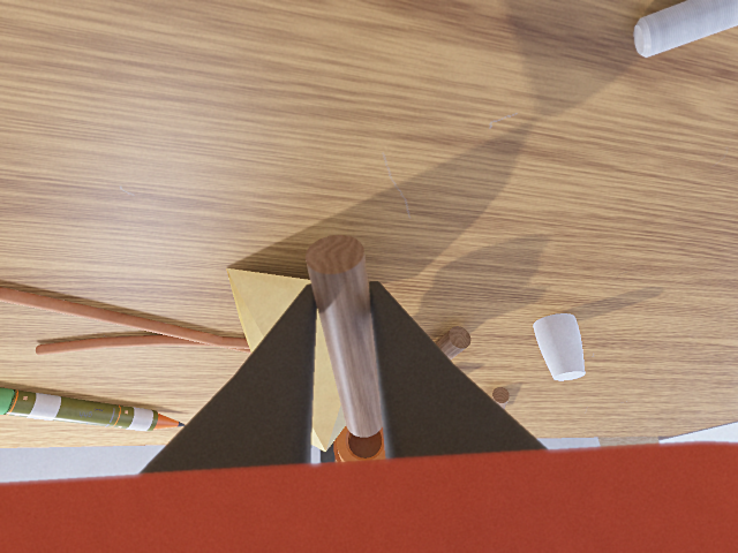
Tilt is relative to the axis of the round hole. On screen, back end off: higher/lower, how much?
Higher, 16°

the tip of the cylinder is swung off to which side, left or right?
right

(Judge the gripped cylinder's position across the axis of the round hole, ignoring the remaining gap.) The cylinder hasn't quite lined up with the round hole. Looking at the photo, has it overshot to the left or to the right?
It has overshot to the left.

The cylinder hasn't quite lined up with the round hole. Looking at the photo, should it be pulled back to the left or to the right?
It should be pulled back to the right.

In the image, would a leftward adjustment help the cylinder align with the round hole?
No

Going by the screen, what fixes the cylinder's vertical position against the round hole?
Bring it higher

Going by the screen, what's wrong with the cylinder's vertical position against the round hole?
It's low
